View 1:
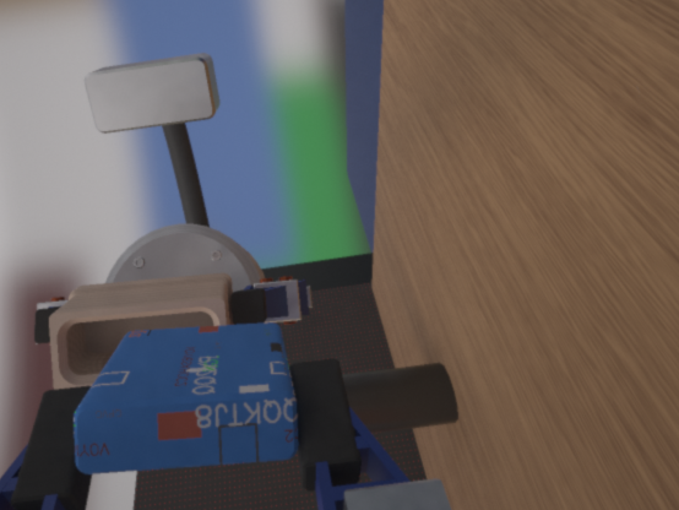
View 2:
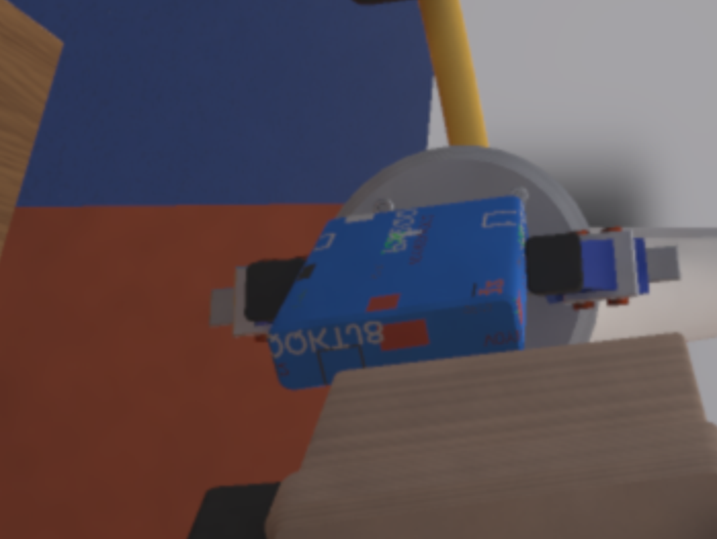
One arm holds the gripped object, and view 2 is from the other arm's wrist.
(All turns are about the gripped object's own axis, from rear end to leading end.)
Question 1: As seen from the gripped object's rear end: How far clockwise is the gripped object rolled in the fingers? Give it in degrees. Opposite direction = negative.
+3
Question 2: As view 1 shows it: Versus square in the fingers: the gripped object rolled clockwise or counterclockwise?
clockwise
